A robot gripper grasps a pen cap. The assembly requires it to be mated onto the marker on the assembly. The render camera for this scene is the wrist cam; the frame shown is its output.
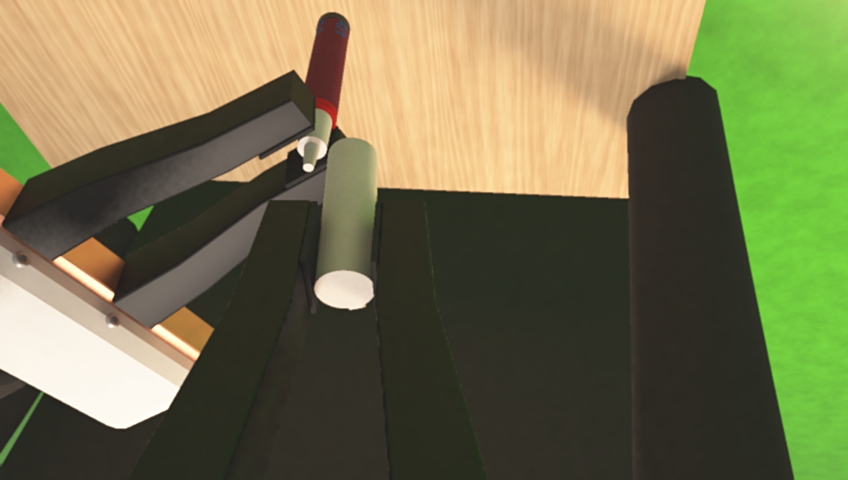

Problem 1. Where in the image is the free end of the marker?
[308, 167]
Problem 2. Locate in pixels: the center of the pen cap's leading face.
[352, 156]
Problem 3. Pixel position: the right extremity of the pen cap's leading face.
[377, 159]
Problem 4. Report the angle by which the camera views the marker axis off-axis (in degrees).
40°
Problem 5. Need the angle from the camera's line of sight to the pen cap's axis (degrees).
39°
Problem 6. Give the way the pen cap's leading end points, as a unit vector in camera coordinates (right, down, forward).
[-0.04, -0.73, 0.68]
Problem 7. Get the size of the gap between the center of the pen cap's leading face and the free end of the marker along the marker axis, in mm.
2.1 mm
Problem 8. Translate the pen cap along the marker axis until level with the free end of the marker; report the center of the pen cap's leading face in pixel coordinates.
[353, 151]
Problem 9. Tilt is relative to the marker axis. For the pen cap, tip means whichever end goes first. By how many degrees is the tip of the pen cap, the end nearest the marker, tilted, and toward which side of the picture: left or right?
2° to the left
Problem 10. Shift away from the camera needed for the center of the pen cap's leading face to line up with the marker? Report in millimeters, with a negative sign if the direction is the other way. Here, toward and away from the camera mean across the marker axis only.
7.9
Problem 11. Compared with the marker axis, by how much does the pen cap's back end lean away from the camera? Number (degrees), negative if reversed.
1
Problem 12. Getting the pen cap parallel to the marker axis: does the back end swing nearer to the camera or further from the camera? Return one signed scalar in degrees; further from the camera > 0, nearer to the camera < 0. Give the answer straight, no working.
-1
